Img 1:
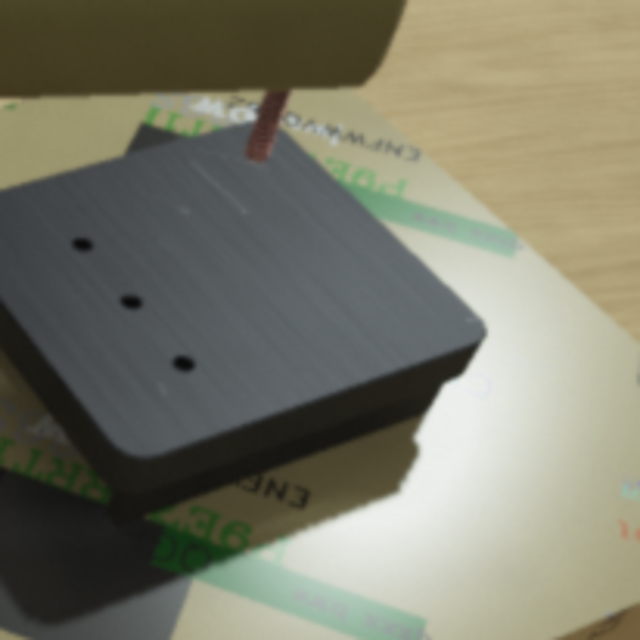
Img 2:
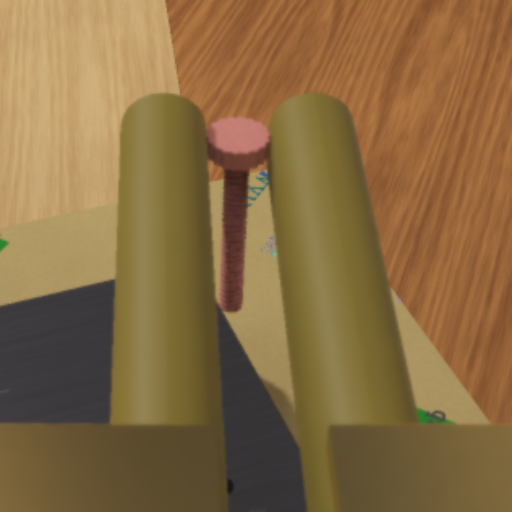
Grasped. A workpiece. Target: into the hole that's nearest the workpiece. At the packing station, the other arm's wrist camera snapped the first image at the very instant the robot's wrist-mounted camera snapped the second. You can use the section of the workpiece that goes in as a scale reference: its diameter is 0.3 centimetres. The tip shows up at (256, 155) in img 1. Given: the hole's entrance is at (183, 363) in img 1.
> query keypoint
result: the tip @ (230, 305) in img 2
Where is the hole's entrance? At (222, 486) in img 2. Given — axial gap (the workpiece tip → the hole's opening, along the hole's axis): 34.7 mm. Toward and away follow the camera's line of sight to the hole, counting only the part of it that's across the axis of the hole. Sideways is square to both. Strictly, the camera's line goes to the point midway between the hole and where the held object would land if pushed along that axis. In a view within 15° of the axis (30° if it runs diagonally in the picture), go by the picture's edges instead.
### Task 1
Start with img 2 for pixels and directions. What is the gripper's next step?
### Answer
It's lined up and straight, so guide it straight in.
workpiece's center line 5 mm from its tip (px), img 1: (268, 119)
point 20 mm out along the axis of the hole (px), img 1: (222, 251)
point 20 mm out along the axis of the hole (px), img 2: (226, 387)
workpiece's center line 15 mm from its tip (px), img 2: (234, 212)
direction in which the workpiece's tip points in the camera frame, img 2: [0.00, 0.82, 0.58]
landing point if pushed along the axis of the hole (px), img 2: (222, 486)
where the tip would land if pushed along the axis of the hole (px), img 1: (183, 363)
